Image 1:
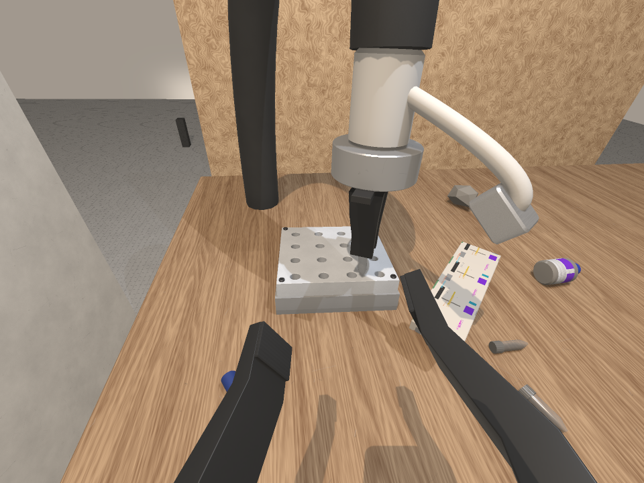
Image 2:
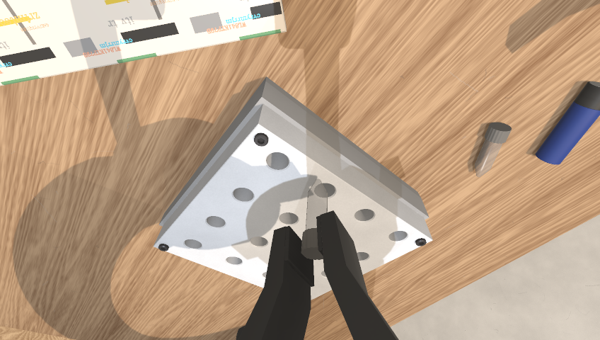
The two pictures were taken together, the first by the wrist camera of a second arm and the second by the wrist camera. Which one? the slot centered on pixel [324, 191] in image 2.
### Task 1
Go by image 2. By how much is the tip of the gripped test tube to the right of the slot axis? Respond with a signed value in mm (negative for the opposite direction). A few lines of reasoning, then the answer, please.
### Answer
Tip at (318, 180), slot at (324, 191)
Gap along the axis ≈ 2.7 mm
Pushed straight in, it lands at (317, 176)
Its miss has a component of 6.0 px left
Scale that way ≈ 1.93 px/mm
Offset = 6.0 / 1.93 = 3.1 mm
So: -3.1
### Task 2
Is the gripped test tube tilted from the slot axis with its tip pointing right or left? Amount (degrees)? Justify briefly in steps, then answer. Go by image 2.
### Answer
Tip at (318, 180)
30 mm back along its center line: (316, 234)
If it were straight, that would be at (320, 229)
The difference has a component of 4.4 px left
At about 2.36 px/mm, that's 4.4 / 2.36 = 1.9 mm
Its back end leans asin(1.9 / 30) = 4° that way, so its tip points right
So: 4° right
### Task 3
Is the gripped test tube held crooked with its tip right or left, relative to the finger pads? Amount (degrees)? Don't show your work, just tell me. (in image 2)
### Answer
7° right
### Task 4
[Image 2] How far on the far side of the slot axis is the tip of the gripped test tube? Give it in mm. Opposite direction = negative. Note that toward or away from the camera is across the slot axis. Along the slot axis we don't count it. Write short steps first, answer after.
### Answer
Image 2: tip at (318, 180), slot at (324, 191)
Image 1: tip at (362, 275), slot at (351, 274)
Let g be the gap along the axis, d the offset away from image 2's camera, and s the offset to the right in image 2
s ≈ -3.1 mm
In image 2 it looks -5.8 mm out along the axis: 0.72 g + 0.69 d + 0.01 s = -5.8
In image 1 it looks 11.0 mm across the axis (right is positive): -0.84 d - 0.54 s = 11.0
Solving: g = 2.6 mm, d = -11.1 mm
So: -11.1
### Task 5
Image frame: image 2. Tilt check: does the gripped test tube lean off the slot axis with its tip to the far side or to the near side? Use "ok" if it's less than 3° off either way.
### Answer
Near side
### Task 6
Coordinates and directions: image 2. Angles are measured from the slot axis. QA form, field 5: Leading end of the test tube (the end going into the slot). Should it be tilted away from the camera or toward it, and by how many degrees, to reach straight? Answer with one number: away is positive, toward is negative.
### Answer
7°
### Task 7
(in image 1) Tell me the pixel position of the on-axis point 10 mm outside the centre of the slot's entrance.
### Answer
(352, 267)
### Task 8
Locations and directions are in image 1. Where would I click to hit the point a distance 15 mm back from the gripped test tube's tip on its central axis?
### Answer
(362, 263)
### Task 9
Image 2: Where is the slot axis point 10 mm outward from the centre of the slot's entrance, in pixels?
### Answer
(325, 205)
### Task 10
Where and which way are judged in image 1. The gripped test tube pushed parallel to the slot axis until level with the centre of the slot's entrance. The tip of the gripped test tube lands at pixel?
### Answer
(361, 277)
